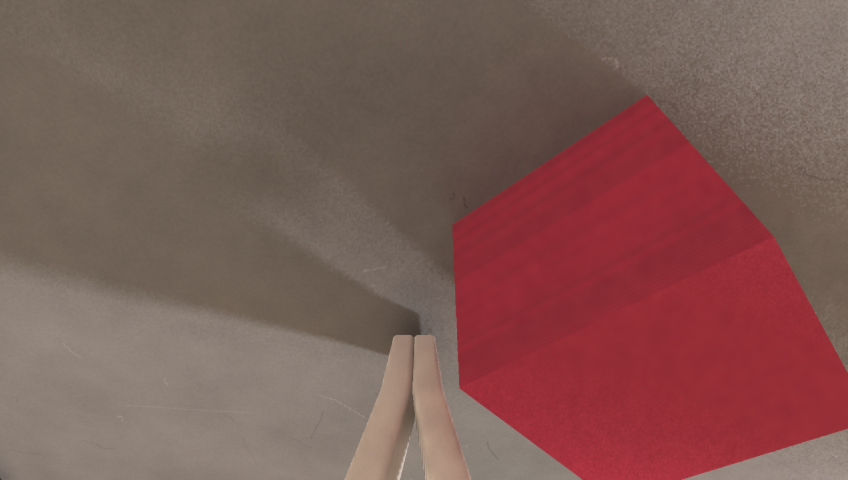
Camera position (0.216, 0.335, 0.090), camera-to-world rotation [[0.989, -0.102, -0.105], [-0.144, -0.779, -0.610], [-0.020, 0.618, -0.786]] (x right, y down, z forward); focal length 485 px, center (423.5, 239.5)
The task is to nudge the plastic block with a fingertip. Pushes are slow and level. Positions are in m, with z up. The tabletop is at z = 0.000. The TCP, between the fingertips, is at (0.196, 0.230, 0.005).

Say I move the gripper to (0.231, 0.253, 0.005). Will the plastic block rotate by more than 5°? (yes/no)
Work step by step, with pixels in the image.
The push goes from (415, 355) to (546, 283).
In the image, it goes mostly right.
The center of mass is at (628, 307). Projected to the push's height, it's at (605, 253).
The push's line passes through the center of mass.
Pushing right, through the center of mass, slides it with almost no turn.
Answer: no
